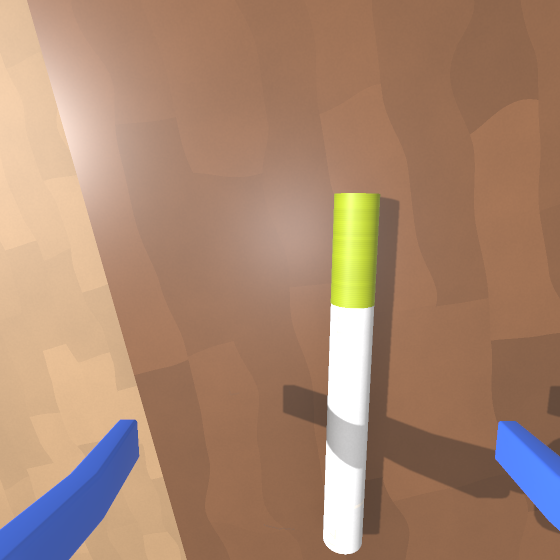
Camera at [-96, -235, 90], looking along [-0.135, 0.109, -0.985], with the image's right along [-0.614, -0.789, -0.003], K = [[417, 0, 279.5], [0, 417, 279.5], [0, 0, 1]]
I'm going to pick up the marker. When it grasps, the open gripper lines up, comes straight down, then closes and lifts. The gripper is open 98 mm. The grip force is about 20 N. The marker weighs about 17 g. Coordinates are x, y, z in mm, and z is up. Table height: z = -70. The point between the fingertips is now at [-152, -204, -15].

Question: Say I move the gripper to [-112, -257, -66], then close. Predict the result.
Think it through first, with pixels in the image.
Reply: Open fingertips: [219, 203] and [486, 204]
Their height above the table: 4 mm
Way in: clear.
The fingers overlap it by 12 mm from their tips.
Width at the pads: 15 mm
Once gripped, the pads press on it head-on.
Weight: about 17 g
Center of mass: [349, 378], 66 mm horizontally from the middle of where it's gripped
The pads can hold that.
Answer: It's held firmly, and lifts cleanly.

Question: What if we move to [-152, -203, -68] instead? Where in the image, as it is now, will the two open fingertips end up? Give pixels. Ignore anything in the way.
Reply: [180, 368] and [426, 369]

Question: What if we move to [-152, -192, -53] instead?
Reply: [148, 401] and [416, 402]

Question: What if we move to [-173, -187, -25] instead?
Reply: [152, 502] and [469, 503]

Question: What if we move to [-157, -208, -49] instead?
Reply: [187, 391] and [463, 392]

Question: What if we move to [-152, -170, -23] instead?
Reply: [60, 489] and [386, 490]

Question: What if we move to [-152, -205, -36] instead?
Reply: [161, 402] and [464, 403]

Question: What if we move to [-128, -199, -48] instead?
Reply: [113, 345] and [396, 346]

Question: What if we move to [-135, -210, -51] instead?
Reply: [154, 337] and [432, 338]
